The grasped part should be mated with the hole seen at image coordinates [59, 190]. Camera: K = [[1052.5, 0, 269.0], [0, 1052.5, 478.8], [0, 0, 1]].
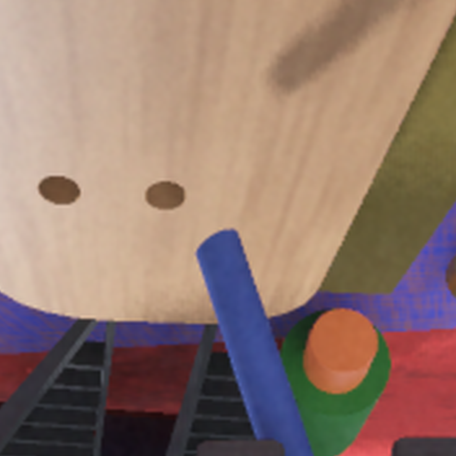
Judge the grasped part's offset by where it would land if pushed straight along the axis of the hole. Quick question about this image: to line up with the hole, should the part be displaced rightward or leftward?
It should be displaced leftward.
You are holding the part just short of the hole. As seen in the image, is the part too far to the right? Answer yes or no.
Yes
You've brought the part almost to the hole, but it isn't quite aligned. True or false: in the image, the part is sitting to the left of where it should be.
False
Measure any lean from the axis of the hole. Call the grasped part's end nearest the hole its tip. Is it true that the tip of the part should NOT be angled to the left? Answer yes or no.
yes
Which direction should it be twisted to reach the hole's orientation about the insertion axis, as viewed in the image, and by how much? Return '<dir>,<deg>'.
counterclockwise,13.8
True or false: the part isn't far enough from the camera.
True
